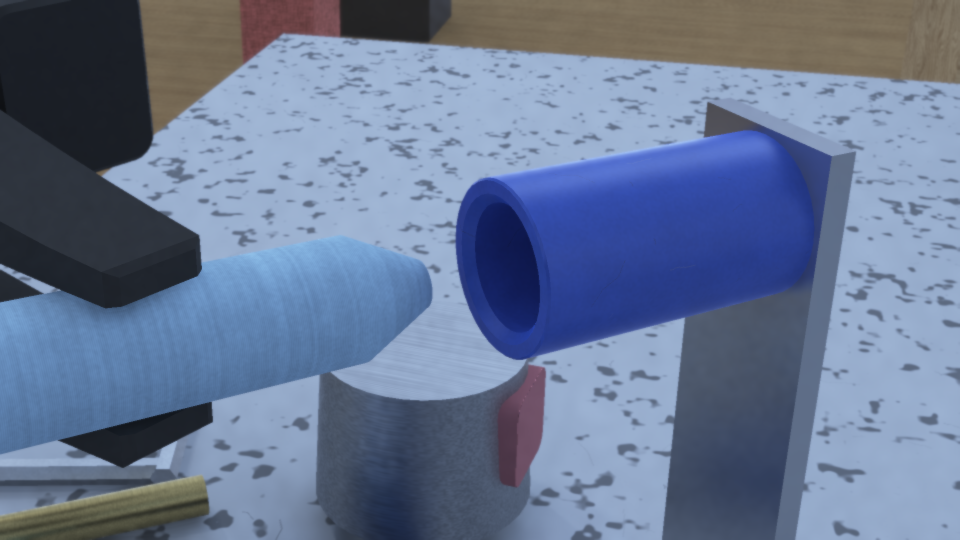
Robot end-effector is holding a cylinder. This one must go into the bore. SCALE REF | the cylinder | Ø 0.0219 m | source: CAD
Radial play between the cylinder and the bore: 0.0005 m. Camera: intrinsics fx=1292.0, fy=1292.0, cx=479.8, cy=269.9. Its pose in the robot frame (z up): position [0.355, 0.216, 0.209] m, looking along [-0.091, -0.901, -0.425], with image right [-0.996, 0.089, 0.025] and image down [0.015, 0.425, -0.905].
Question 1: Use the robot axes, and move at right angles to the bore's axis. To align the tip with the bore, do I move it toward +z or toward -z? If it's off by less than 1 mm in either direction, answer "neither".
+z

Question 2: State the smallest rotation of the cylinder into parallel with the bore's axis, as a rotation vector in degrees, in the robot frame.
[0, 0, 0]

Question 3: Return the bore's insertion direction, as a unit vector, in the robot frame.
[-0.91, -0.42, 0.00]

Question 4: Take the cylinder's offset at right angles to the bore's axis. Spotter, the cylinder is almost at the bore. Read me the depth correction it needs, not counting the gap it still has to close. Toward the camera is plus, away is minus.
+8 mm

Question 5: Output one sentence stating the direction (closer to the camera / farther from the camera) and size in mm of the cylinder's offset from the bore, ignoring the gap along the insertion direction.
The cylinder is 8 mm farther from the camera.

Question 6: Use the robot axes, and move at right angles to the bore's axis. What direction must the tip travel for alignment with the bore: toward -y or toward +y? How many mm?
+y, 6 mm

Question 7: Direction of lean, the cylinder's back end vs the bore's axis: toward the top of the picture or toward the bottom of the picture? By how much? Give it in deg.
0 deg
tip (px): (421, 283)
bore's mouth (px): (499, 269)
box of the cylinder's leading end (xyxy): [409, 259, 432, 307]
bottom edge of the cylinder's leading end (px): (426, 307)
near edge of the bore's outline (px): (531, 262)
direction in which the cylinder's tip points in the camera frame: [0.87, -0.19, 0.46]
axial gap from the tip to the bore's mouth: 11 mm
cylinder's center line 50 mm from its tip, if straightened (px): (132, 346)
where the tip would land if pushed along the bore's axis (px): (477, 271)
